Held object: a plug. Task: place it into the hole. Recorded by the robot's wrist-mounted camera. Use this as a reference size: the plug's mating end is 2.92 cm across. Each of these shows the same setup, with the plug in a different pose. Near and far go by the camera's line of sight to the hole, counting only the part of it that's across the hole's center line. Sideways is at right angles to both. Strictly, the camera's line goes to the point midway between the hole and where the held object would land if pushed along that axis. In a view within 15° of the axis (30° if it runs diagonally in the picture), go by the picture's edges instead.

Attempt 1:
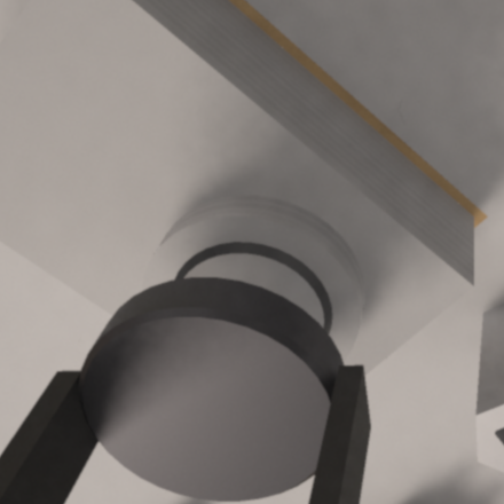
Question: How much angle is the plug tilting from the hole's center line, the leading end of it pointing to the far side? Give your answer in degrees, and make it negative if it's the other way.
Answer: 0
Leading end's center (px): (250, 315)

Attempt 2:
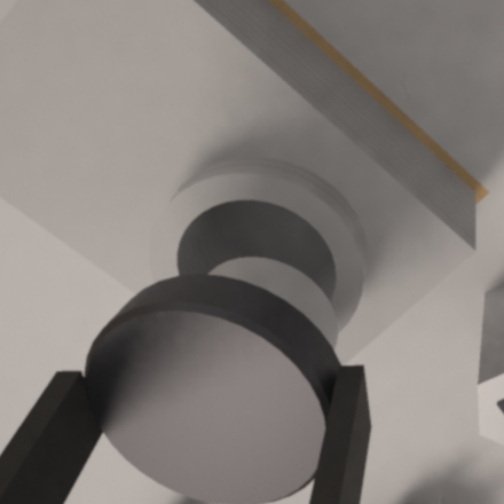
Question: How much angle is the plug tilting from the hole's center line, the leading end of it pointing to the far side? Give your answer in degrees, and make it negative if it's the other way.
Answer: -3
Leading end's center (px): (266, 321)
